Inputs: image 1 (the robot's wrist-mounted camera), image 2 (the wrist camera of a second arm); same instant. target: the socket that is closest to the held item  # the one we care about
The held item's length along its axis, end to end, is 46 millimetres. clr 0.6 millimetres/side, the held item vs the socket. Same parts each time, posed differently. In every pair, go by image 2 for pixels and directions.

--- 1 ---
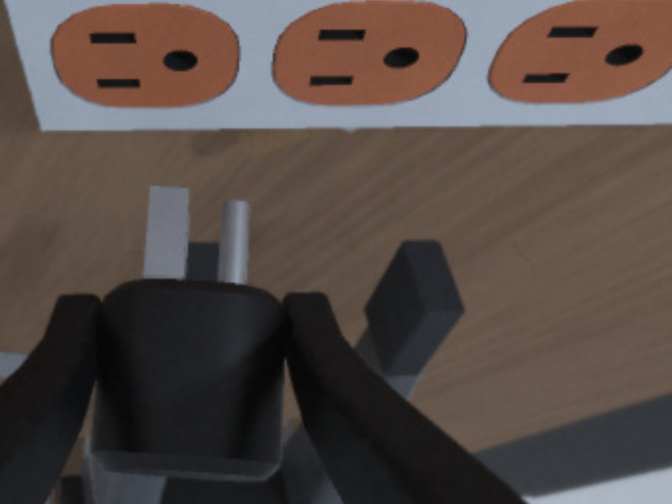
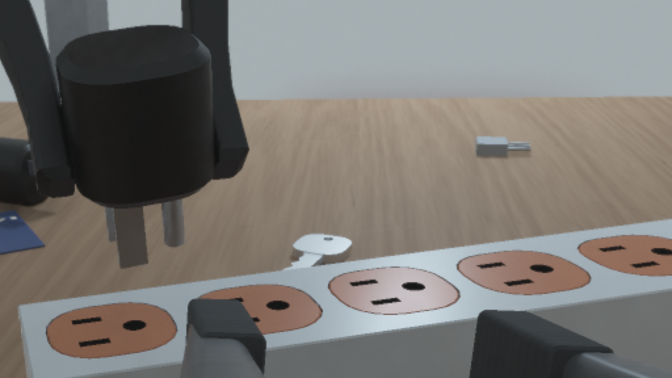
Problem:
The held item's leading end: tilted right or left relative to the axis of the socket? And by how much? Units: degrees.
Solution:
2 deg right

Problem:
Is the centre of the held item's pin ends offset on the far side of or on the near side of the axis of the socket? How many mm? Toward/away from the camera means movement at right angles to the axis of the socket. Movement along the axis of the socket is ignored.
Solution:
6 mm to the near side
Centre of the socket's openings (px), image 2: (111, 328)

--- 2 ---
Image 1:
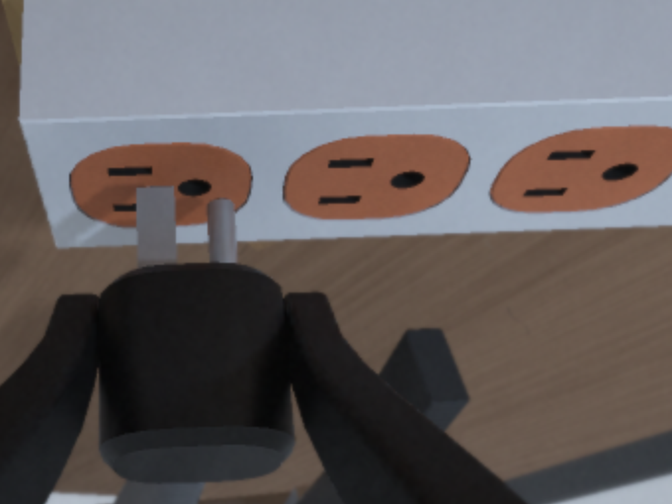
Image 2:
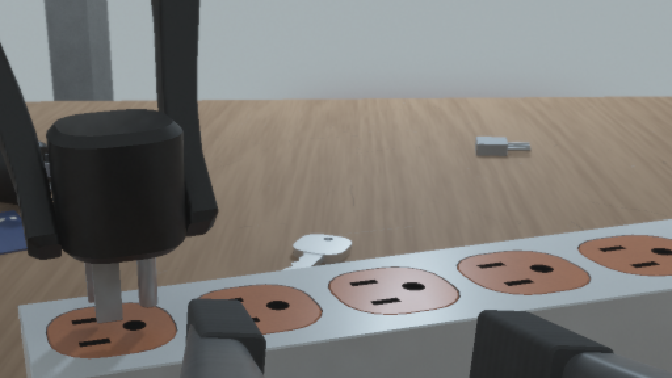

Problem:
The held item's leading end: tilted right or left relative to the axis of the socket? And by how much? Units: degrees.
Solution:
0 deg

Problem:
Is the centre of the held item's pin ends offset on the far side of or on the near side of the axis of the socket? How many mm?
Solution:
2 mm to the far side
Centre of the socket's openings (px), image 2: (111, 328)

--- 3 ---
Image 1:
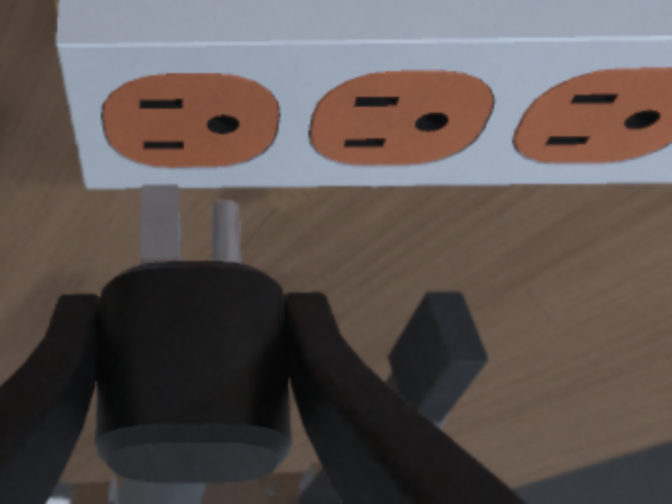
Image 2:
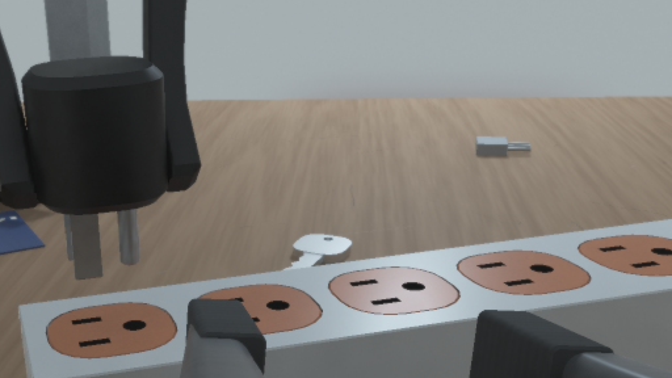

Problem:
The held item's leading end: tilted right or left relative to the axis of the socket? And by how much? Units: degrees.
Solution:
0 deg

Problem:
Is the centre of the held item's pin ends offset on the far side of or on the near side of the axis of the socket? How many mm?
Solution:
0 mm
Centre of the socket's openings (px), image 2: (111, 328)
